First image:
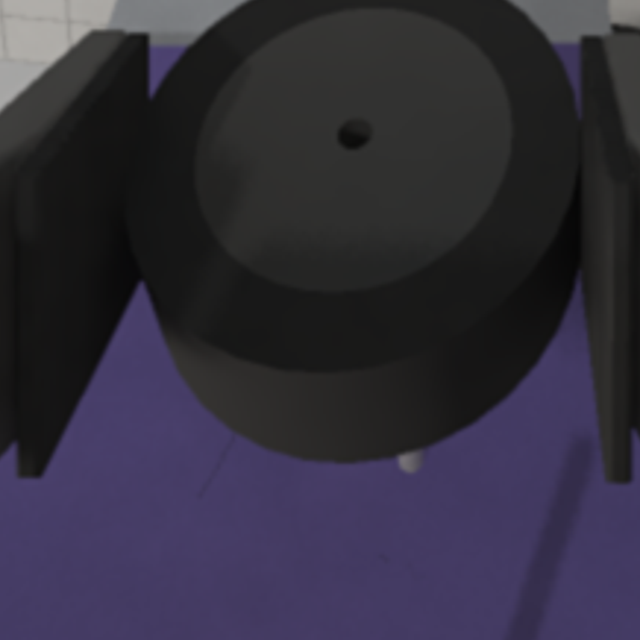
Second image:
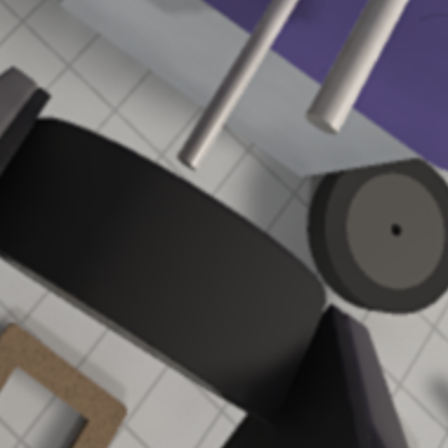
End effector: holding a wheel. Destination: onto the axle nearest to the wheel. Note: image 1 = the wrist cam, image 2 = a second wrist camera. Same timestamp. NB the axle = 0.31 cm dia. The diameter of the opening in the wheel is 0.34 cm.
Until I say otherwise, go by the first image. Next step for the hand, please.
Swing the wheel's tail end 2° right, pivoting on its leading end. Move the wheel 1.7 mm right and 0.9 mm towards the camera. Then slide it straight on.
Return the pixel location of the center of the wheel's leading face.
(371, 229)
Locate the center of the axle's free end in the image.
(392, 263)
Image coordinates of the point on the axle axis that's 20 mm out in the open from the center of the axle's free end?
(380, 139)
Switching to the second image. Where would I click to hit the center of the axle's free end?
(185, 163)
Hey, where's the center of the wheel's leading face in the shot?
(175, 206)
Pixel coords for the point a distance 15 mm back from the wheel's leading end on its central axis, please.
(112, 323)
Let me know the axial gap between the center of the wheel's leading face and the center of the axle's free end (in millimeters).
4.9 mm
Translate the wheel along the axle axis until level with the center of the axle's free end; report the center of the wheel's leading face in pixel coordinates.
(196, 172)
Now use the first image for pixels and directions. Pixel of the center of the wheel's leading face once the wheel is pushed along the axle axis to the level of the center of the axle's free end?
(375, 258)
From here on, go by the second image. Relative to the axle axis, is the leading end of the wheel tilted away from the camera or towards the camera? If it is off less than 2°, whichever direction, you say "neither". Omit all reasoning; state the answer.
neither
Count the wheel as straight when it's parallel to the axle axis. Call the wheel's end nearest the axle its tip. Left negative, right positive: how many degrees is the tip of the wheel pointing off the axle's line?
-2°
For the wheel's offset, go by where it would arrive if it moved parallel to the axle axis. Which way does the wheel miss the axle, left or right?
right
